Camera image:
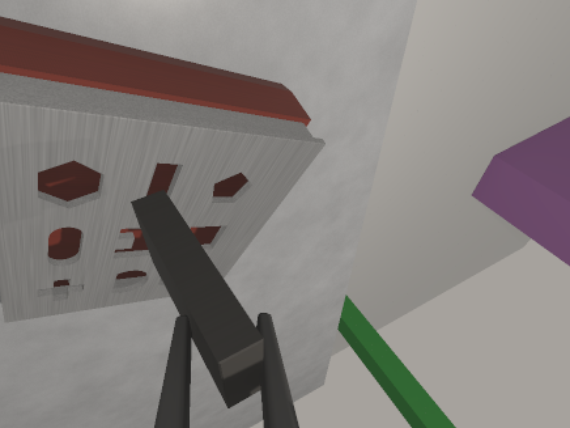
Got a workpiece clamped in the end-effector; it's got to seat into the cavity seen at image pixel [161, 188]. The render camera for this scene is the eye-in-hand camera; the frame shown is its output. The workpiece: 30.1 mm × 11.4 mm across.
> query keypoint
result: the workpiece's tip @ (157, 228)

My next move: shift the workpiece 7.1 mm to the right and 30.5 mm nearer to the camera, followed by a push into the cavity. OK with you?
Not yet. That move goes the wrong way. Tilt the workpiece's back end 7.9° to the left and 13.2° further from the camera, pivoting on its tip. Twist it 23.5° clockwise, as seen from its back end. Shift the workpiece 7.1 mm to the right and 30.5 mm further from the camera. Then slide it straight in.
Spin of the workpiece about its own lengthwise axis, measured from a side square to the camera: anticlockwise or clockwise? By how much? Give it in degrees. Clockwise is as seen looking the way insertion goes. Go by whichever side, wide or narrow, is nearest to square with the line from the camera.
9.4° clockwise
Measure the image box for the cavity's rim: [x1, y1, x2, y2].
[141, 163, 183, 209]
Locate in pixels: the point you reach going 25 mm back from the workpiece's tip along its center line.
(185, 275)
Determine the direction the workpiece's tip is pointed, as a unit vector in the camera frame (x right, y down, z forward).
[-0.47, -0.65, 0.59]
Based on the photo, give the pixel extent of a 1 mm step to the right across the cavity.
2.1
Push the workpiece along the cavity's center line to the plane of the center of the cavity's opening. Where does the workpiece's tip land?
(129, 146)
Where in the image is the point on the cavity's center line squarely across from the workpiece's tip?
(188, 259)
